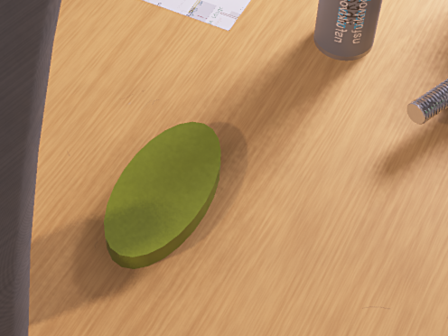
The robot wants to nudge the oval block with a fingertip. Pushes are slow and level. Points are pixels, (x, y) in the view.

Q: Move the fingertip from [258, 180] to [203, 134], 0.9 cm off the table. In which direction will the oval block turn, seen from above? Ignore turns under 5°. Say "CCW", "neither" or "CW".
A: CCW
